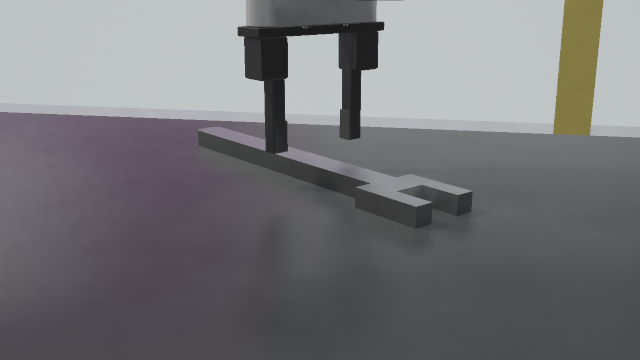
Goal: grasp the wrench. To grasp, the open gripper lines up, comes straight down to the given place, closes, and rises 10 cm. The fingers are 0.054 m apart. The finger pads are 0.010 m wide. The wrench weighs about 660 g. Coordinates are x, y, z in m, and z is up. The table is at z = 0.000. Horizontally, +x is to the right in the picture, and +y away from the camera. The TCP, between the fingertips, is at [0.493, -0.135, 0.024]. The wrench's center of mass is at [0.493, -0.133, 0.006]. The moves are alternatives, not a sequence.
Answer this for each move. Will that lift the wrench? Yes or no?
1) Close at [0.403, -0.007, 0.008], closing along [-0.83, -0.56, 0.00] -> No
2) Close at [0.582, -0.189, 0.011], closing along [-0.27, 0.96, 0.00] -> No
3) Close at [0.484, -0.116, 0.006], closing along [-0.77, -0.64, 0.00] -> Yes
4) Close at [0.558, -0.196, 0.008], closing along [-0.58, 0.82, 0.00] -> No
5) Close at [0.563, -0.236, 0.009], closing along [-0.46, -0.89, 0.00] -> No
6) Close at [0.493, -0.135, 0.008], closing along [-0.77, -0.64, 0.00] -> Yes
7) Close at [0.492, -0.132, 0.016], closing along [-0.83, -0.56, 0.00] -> No
